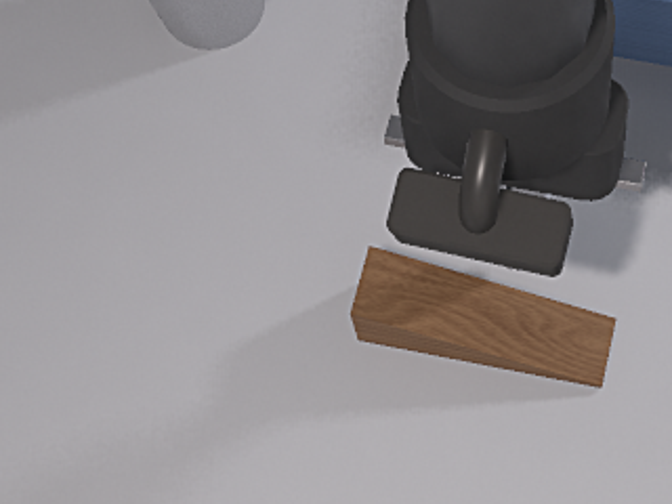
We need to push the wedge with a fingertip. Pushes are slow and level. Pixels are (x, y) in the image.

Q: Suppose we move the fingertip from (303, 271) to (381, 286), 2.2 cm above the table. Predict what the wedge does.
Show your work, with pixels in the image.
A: In the image, it goes mostly right.
The center of mass is at (452, 315). Projected to the push's height, it's at (451, 304).
The push's line passes through the center of mass.
Pushing right, through the center of mass, slides it with almost no turn.
Answer: It slides along with almost no turn.
